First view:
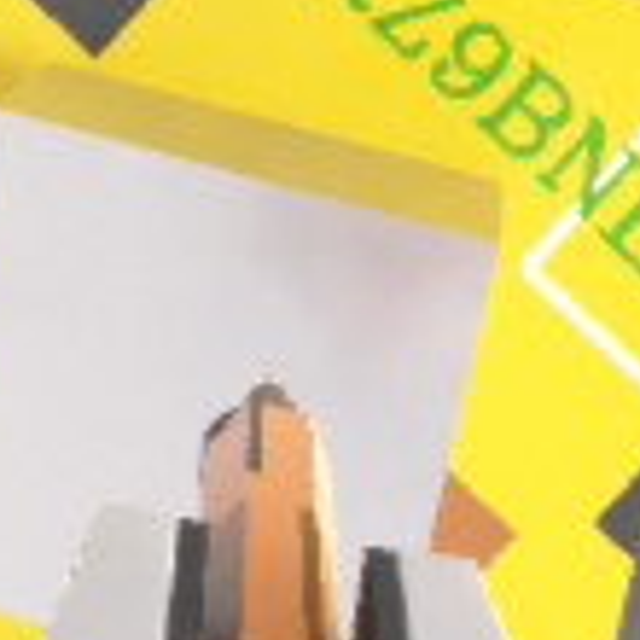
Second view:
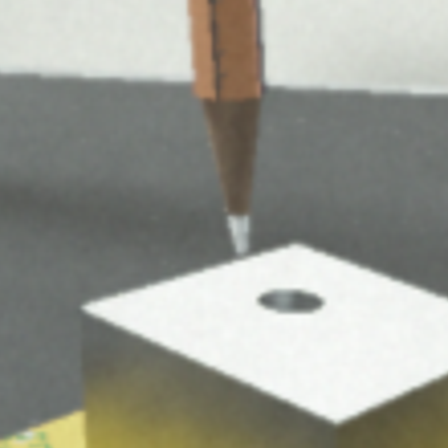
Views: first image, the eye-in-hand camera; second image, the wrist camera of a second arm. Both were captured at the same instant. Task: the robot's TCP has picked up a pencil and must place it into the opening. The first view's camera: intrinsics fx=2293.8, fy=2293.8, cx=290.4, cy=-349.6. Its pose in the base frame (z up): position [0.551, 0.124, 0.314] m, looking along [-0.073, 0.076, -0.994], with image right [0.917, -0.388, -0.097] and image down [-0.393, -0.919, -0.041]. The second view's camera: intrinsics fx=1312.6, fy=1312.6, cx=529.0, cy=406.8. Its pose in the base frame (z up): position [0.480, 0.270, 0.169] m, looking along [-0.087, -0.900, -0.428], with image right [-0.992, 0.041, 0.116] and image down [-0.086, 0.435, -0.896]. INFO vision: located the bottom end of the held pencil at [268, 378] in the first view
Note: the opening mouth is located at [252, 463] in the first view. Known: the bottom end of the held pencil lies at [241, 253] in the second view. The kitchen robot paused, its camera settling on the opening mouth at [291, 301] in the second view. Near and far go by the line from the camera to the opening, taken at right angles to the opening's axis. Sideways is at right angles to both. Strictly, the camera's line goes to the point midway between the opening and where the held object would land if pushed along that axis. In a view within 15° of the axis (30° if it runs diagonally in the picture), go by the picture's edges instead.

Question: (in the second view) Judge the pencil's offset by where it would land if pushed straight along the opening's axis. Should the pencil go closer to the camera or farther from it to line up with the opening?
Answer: Farther
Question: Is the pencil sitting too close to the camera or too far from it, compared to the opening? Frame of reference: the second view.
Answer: Too close
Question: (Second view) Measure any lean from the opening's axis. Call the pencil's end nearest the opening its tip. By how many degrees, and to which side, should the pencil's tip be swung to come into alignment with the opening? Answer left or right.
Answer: 5 degrees, left
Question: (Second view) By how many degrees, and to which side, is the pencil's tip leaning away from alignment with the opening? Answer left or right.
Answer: 5 degrees, right
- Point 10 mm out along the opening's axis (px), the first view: [240, 497]
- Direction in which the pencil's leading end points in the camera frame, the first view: [-0.01, 0.03, 1.00]
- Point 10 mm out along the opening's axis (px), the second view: [293, 242]
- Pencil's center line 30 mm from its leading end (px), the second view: [227, 49]
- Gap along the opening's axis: 11 mm
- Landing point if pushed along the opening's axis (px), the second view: [239, 318]
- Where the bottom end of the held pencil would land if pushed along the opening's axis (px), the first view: [280, 348]
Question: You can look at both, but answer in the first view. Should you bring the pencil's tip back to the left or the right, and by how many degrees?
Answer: The right, 6°
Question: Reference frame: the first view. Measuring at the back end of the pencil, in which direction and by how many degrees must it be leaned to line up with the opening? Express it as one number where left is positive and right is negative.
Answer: +6°
